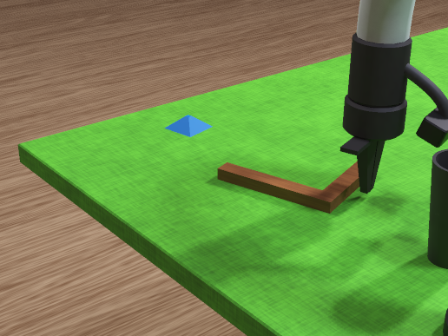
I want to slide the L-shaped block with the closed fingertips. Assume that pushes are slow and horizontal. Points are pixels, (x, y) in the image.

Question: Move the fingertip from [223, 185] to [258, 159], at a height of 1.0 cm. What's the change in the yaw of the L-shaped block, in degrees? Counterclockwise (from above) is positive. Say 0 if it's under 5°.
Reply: -32
